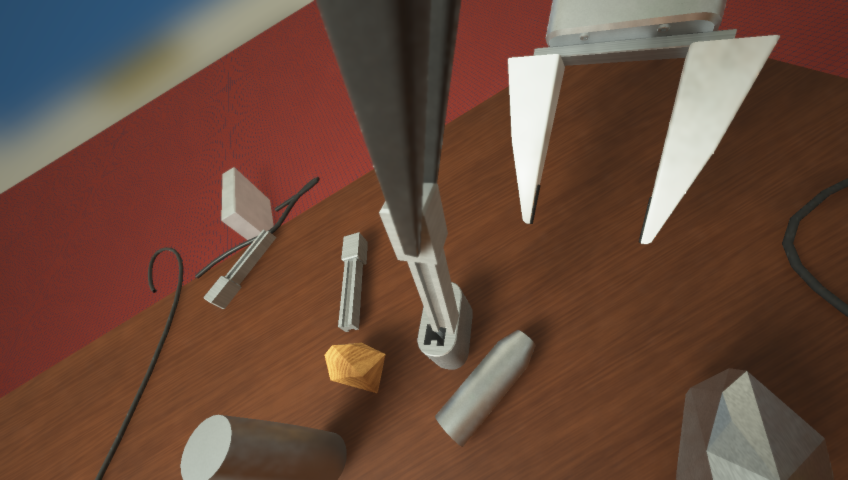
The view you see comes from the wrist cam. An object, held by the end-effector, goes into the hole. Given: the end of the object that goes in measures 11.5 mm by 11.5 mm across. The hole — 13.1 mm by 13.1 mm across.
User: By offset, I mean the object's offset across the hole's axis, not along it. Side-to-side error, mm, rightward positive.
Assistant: 14.9 mm
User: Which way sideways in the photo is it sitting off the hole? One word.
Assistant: right
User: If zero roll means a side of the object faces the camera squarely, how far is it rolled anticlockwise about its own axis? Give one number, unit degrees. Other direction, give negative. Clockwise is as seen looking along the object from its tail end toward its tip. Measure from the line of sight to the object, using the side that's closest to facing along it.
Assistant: -29.4
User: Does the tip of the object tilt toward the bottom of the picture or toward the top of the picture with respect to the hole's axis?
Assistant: down
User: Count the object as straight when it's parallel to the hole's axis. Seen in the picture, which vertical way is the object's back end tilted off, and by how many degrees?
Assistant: Up, 6.6°
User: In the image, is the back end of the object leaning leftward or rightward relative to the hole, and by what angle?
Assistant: Rightward, 8.9°
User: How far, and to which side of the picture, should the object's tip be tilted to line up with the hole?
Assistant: 8.9° to the right
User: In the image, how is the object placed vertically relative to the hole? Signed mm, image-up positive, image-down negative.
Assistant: -4.7 mm
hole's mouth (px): (435, 334)
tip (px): (446, 323)
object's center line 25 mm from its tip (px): (438, 297)
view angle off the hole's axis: 27.0°
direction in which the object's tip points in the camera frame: [0.19, 0.67, 0.72]
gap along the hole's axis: 26.4 mm
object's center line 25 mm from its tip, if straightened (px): (430, 303)
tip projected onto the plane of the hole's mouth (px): (459, 339)
